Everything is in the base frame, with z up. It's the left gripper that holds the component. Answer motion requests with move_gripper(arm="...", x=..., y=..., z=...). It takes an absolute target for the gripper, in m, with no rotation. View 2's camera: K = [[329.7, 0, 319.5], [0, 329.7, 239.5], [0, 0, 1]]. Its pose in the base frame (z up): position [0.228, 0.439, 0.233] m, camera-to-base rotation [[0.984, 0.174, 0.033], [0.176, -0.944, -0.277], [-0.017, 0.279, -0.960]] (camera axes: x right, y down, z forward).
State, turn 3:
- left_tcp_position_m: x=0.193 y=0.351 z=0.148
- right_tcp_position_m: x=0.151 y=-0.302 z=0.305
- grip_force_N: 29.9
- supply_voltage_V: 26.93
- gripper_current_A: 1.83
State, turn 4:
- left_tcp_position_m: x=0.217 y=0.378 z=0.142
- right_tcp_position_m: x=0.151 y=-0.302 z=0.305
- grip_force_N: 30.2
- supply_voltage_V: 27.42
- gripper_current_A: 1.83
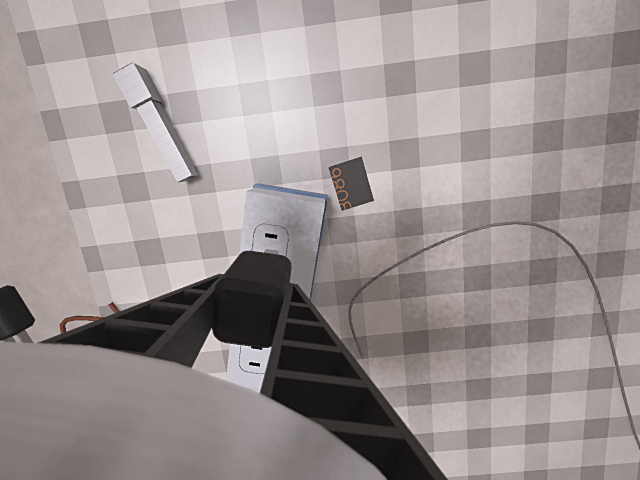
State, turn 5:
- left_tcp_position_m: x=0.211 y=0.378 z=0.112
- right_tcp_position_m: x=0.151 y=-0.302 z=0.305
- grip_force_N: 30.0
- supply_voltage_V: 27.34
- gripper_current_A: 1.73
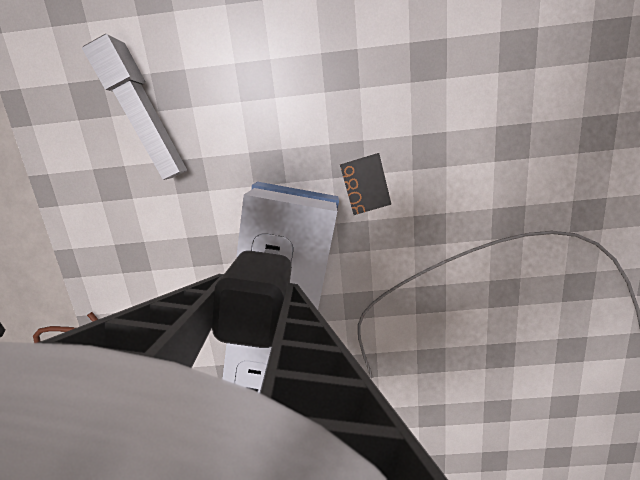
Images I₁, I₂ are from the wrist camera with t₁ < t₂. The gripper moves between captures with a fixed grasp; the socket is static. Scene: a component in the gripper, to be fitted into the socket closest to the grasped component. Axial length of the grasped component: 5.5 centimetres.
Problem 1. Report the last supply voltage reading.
27.34 V
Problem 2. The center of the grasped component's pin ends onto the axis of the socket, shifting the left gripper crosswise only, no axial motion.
move_gripper(arm="left", x=0.210, y=0.378, z=0.112)
